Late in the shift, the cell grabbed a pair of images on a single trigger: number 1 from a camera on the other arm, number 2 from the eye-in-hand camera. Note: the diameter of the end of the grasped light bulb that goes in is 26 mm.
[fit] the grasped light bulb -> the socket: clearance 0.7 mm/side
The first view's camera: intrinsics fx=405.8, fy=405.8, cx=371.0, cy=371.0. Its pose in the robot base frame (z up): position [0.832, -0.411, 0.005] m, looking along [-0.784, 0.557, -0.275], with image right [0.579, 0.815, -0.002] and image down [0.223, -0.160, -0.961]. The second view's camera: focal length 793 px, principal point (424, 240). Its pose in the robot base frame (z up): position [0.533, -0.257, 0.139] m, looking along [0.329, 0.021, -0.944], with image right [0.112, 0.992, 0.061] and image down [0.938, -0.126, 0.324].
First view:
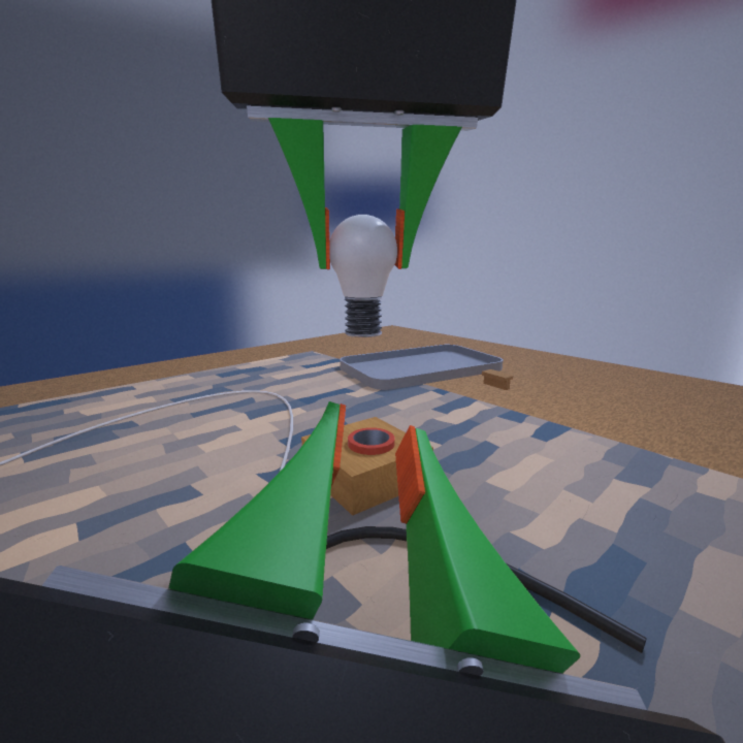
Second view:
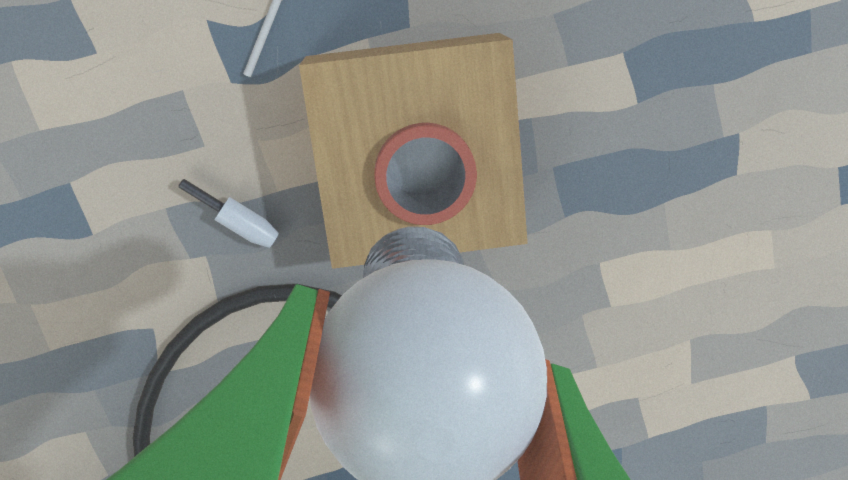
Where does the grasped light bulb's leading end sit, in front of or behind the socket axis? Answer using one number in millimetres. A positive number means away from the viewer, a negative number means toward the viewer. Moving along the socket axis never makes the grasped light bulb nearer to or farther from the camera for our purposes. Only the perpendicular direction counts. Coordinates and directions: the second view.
3

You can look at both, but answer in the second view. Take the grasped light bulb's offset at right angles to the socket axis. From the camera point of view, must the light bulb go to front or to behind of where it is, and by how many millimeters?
To front, 3 mm

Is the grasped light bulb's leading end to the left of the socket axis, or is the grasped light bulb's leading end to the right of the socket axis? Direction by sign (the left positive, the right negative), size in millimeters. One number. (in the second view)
9

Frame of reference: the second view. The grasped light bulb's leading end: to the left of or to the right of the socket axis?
left

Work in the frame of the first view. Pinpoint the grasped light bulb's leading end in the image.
(363, 334)

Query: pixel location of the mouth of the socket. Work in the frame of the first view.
(371, 437)

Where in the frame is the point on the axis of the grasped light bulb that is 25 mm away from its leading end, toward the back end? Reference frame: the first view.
(363, 297)

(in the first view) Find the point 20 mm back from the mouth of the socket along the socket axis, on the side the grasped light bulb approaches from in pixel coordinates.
(371, 412)

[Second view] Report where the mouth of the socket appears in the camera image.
(425, 176)

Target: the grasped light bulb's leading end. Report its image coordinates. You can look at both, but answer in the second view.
(413, 272)

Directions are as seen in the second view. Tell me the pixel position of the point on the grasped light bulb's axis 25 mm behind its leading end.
(418, 313)

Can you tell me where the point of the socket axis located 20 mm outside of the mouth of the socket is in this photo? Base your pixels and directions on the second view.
(429, 192)

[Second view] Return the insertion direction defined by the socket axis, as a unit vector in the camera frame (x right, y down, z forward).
[-0.06, -0.32, 0.94]

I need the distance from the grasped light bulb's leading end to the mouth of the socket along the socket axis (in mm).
80

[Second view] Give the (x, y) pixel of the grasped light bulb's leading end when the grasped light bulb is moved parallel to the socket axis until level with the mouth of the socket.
(402, 189)

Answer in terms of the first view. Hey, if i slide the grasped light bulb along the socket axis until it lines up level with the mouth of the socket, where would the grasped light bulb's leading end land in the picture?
(364, 441)

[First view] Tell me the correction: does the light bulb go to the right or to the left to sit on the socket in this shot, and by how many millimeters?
To the right, 5 millimeters
